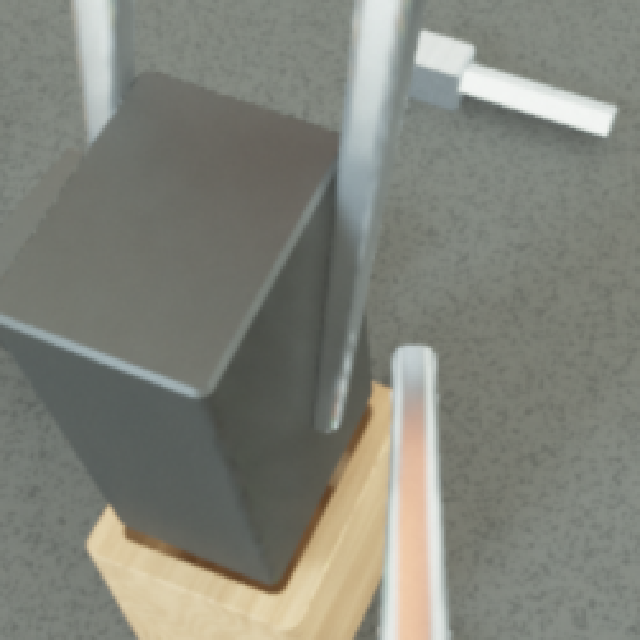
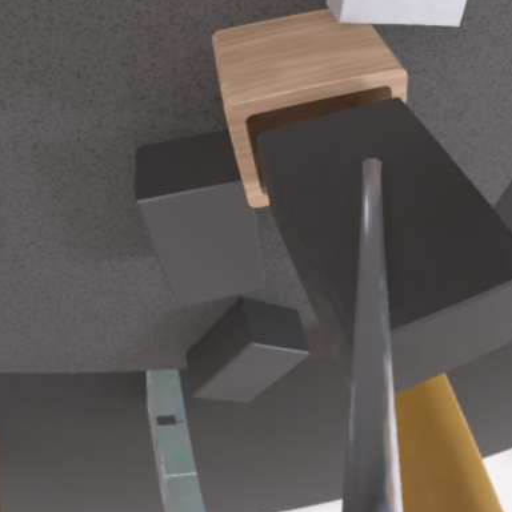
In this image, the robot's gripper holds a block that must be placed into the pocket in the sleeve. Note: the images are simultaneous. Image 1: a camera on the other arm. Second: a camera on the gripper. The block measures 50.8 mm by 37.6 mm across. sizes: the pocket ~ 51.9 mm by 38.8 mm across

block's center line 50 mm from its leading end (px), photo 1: (207, 328)
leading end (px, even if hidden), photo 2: (333, 155)
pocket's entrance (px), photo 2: (323, 142)
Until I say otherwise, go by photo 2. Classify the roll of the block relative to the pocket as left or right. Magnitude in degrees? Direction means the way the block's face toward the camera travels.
right, 1 degree
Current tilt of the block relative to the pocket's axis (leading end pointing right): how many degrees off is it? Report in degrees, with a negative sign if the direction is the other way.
-5
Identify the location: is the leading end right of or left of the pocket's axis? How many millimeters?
right, 1.3 mm
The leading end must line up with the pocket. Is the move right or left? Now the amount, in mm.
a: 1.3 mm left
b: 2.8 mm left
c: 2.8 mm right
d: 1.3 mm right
a
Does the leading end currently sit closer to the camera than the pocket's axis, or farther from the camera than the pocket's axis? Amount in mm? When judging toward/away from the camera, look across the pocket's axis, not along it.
closer, 0.9 mm
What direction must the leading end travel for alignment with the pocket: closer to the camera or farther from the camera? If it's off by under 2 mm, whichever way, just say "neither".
neither
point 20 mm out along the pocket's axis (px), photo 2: (339, 179)
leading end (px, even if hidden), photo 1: (249, 453)
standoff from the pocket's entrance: 9.2 mm
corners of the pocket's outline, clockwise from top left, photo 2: (244, 116), (392, 84), (390, 164), (262, 196)
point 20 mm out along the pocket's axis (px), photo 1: (239, 420)
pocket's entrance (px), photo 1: (252, 469)
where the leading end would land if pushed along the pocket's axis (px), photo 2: (326, 139)
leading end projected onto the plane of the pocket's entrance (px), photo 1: (254, 475)
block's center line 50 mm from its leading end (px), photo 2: (396, 260)
